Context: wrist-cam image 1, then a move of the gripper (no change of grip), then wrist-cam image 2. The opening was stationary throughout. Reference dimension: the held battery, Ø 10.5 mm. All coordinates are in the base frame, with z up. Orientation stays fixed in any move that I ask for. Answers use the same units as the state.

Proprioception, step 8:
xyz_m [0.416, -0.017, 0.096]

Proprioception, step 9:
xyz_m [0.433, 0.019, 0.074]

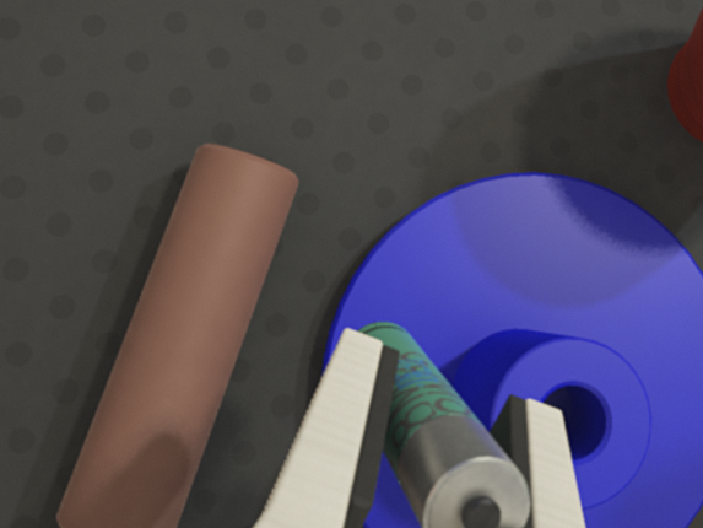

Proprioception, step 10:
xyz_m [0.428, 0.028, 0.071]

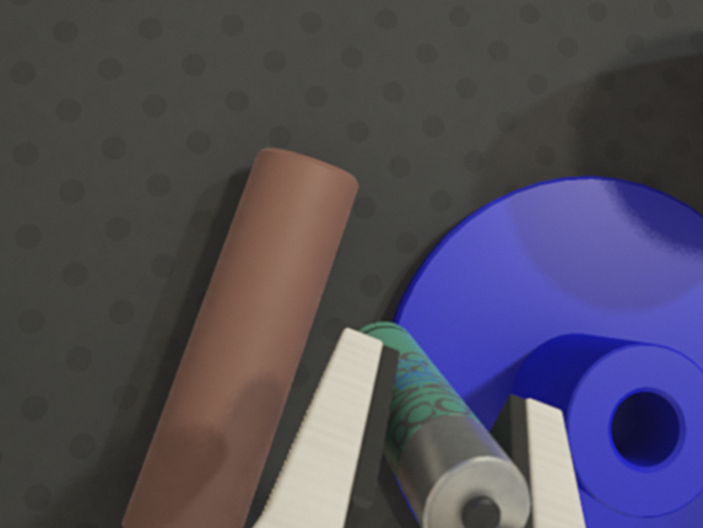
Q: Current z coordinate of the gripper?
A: 0.071

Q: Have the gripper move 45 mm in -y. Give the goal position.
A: [0.428, -0.017, 0.071]
